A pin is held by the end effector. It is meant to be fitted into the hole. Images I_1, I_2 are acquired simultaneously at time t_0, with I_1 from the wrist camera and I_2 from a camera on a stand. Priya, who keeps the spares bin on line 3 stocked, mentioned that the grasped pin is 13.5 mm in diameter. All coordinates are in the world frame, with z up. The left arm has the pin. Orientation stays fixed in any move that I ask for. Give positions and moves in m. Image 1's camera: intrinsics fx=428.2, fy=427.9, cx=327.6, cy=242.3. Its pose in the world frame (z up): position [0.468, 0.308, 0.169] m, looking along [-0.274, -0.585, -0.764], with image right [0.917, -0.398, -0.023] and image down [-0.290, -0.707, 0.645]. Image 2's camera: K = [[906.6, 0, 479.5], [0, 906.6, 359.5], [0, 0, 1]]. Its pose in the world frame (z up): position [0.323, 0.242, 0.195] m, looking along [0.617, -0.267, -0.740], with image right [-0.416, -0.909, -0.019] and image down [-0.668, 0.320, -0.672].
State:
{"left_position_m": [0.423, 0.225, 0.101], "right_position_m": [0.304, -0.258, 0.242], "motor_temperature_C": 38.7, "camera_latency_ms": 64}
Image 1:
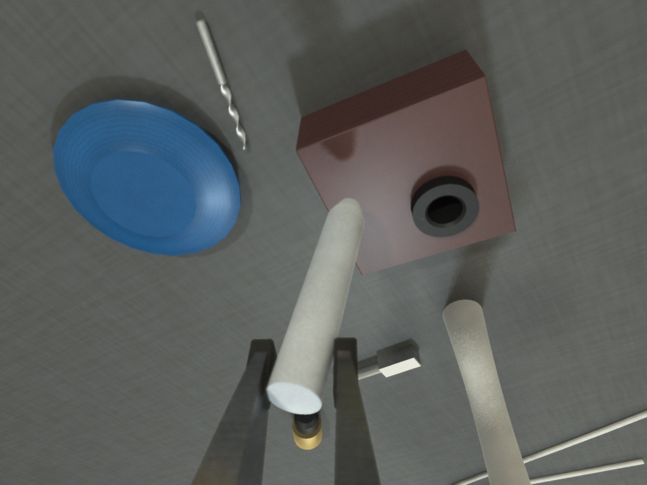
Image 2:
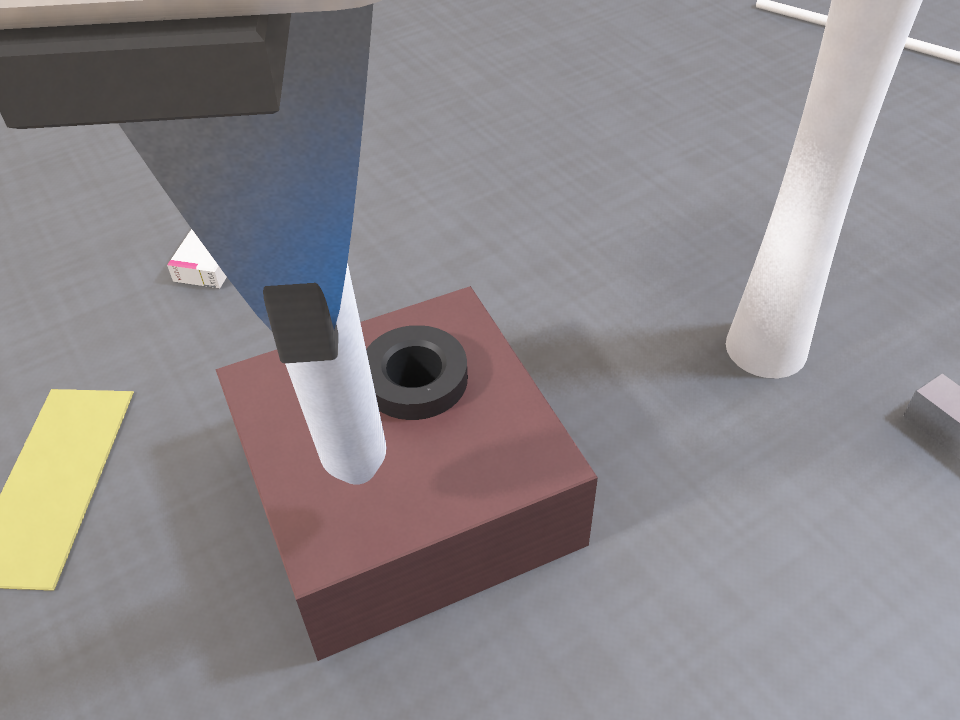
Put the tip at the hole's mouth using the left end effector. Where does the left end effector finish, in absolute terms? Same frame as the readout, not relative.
[0.455, 0.201, 0.090]
